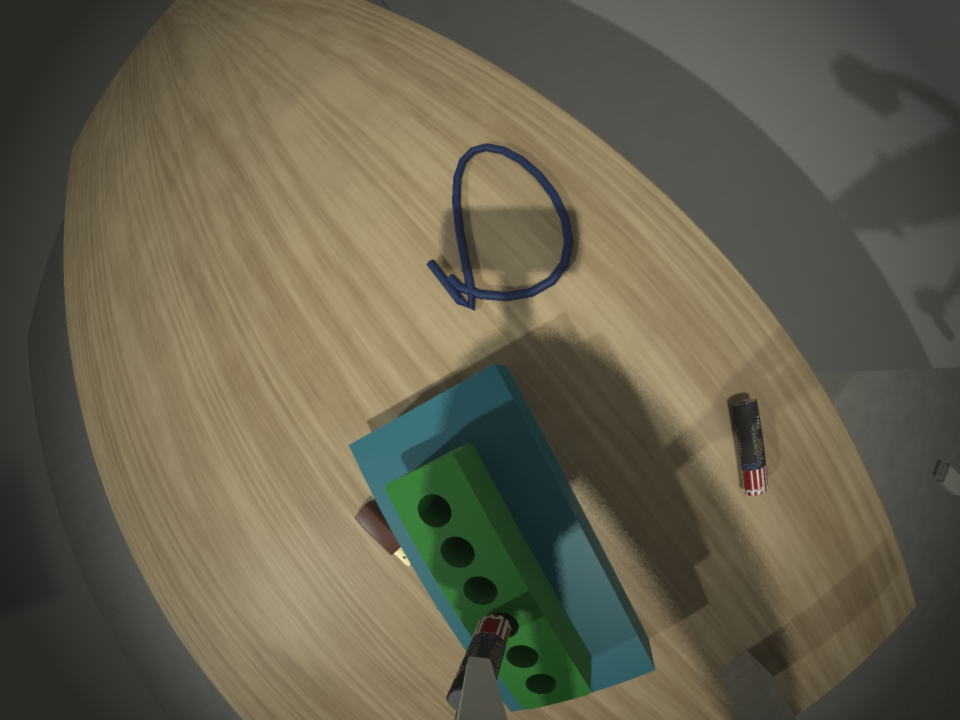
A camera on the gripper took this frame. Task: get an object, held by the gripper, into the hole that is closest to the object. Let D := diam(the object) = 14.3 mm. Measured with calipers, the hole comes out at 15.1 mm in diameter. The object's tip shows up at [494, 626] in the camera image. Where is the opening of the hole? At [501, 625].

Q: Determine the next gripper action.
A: Swing the object's back end 2 degrees away from the viewer, pivoting on its tip. Shift the object 2.8 mm to the right. Then guide it straight in.
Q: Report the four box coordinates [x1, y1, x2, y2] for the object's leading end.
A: [478, 613, 511, 638]
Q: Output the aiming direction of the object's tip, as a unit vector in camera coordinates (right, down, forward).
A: [0.21, 0.08, 0.98]
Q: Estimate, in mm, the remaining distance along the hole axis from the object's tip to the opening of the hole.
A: 2.3 mm
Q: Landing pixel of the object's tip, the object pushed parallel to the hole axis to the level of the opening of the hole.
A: [495, 623]
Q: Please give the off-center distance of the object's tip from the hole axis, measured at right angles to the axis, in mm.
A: 2.8 mm
